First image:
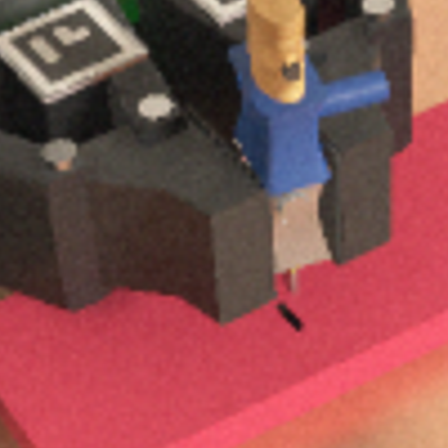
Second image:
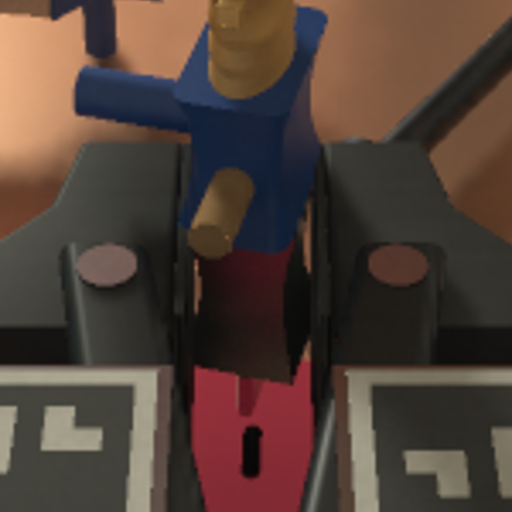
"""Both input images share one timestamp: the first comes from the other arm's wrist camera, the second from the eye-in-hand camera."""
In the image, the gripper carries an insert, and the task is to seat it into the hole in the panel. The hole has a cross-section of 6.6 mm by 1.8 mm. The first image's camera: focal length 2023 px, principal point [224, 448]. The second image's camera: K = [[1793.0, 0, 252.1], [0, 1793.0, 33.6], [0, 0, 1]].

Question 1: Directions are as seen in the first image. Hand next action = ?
Twist the insert 13 degrees counterclockwise, as seen from its top. Then guide it straight in.
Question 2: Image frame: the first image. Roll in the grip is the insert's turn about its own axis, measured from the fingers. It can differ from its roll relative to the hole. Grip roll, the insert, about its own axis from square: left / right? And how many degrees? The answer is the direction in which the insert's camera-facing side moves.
15 degrees left
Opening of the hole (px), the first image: [289, 316]
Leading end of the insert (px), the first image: [287, 280]
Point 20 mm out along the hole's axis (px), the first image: [284, 216]
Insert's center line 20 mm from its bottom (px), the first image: [282, 176]
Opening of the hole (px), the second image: [251, 451]
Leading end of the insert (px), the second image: [252, 393]
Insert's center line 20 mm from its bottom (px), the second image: [252, 226]
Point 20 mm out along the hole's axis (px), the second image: [251, 292]
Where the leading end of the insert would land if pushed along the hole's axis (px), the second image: [252, 450]
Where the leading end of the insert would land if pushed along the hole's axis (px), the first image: [289, 316]
